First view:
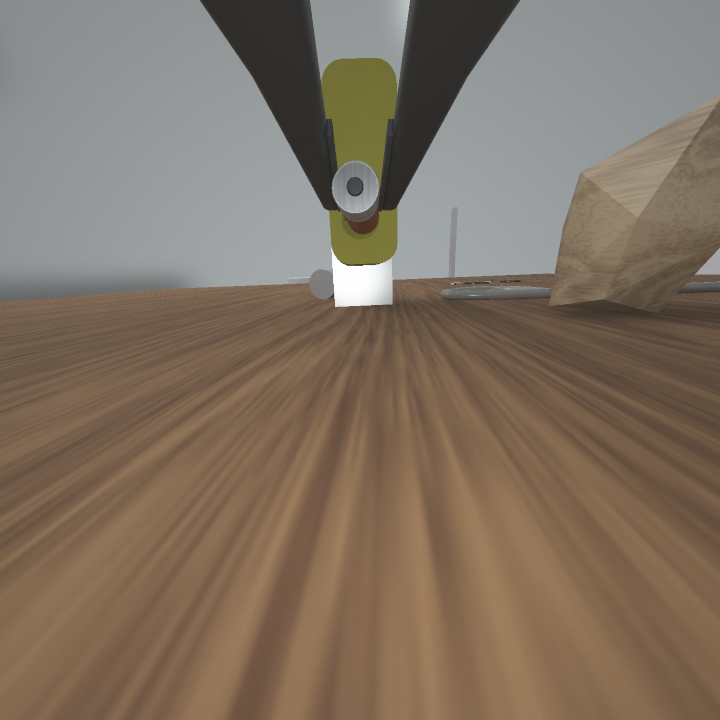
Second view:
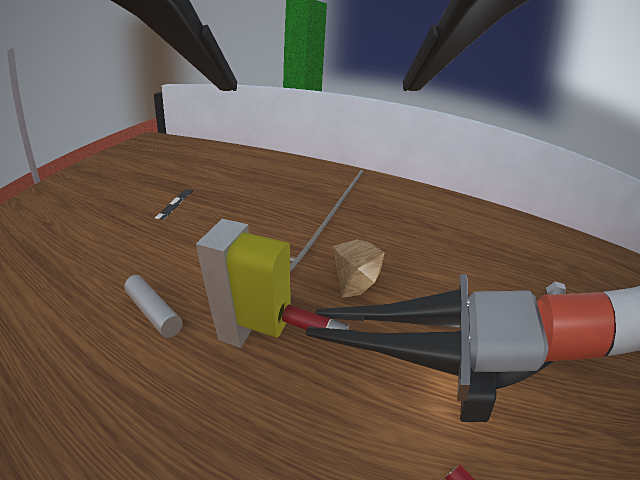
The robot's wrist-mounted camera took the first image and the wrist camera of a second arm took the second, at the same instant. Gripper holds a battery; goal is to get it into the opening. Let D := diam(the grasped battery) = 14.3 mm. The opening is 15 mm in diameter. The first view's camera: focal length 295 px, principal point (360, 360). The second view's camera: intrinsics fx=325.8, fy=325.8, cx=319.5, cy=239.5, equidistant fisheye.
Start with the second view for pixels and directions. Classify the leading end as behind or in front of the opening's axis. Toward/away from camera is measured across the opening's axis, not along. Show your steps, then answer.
Leading end at (285, 312), opening at (282, 313)
Gap along the axis ≈ 2.5 mm
Pushed straight in, it lands at (282, 312)
Its miss has a component of 0.3 px away from the viewer
Scale that way ≈ 0.34 px/mm
Offset = 0.3 / 0.34 = 0.9 mm
Answer: behind
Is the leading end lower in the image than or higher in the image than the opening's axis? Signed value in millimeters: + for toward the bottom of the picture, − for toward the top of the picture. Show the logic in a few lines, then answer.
Leading end at (285, 312), opening at (282, 313)
Gap along the axis ≈ 2.5 mm
Pushed straight in, it lands at (282, 312)
Its miss has a component of 1.1 px toward the top of the picture
Scale that way ≈ 1.27 px/mm
Offset = 1.1 / 1.27 = 0.9 mm
Answer: -0.9
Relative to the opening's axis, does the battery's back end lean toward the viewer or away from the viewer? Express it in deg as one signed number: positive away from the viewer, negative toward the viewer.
-3
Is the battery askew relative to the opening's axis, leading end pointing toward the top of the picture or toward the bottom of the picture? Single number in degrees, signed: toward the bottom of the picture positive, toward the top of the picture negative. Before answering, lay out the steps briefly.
Leading end at (285, 312)
30 mm back along its center line: (321, 325)
If it were straight, that would be at (322, 323)
The difference has a component of 2.7 px toward the bottom of the picture
At about 1.3 px/mm, that's 2.7 / 1.3 = 2.1 mm
Its back end leans asin(2.1 / 30) = 4° that way, so its leading end points toward the top of the picture
Answer: -4
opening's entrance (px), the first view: (360, 218)
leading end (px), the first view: (363, 217)
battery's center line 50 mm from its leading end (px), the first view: (355, 187)
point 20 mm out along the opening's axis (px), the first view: (362, 209)
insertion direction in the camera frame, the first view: [-0.03, -0.28, 0.96]
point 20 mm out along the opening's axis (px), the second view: (306, 319)
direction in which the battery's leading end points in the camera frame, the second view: [-0.92, -0.26, 0.28]
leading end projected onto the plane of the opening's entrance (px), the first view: (363, 218)
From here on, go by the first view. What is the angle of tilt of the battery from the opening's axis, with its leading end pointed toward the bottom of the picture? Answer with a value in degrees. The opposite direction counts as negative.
0
